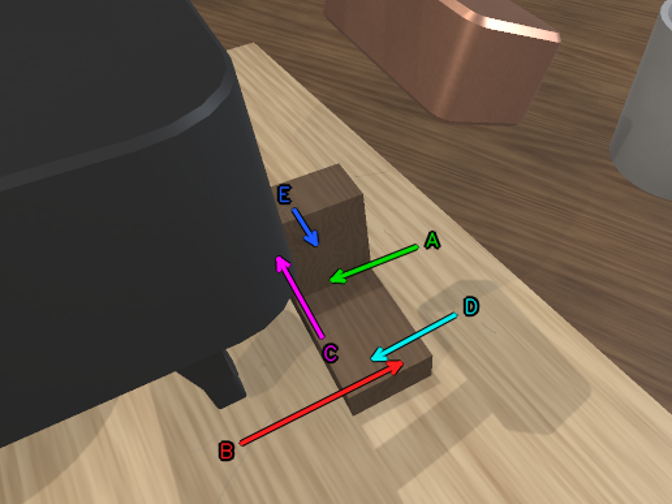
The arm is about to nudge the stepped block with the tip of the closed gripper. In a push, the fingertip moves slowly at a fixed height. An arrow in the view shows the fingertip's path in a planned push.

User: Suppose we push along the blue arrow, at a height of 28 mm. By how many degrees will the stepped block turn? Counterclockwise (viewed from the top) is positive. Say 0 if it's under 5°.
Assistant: 0
